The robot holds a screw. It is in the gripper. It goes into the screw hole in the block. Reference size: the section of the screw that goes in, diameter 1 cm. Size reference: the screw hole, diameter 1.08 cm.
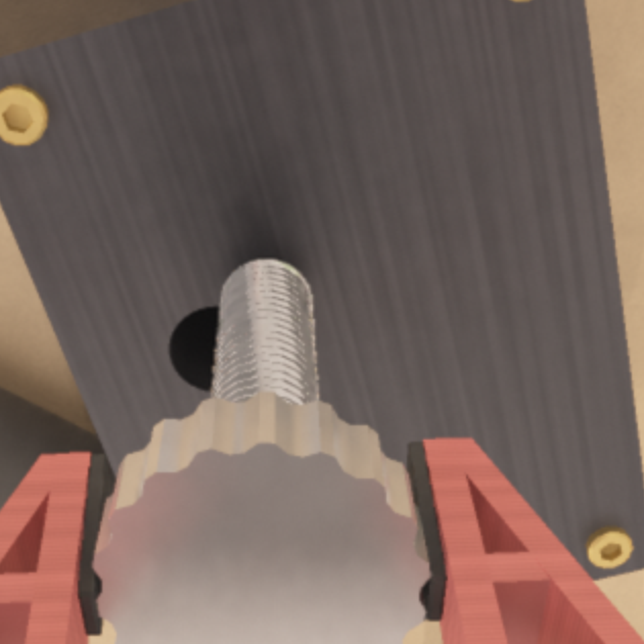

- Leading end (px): [266, 301]
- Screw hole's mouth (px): [217, 350]
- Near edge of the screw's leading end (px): [265, 258]
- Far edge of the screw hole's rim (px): [219, 392]
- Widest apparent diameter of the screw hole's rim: 97 px
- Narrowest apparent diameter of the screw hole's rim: 86 px
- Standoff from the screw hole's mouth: 3.0 mm
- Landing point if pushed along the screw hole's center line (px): [265, 289]

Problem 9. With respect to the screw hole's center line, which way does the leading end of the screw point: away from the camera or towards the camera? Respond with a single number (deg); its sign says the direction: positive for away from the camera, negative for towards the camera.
2

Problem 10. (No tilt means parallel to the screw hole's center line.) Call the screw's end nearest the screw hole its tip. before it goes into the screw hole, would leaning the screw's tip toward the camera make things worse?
no

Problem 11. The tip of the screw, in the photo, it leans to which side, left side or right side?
right

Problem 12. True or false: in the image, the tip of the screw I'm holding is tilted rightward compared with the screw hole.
True

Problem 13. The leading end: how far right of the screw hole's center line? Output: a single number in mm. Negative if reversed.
5.5

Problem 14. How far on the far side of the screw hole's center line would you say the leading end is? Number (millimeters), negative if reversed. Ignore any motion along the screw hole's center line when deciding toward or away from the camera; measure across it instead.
-7.3

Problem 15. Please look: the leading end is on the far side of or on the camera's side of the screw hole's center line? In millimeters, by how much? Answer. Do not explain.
Camera's side, 7.3 mm
